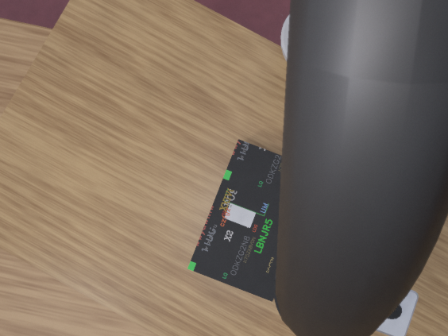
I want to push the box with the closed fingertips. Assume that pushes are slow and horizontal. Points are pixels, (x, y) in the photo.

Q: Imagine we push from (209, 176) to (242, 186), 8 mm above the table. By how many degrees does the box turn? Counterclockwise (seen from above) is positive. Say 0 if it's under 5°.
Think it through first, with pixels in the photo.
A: In the photo, it goes mostly right.
The center of mass is at (256, 219).
The push's line passes above the center of mass.
Pushing right, above the center of mass, turns it clockwise.
Answer: -10
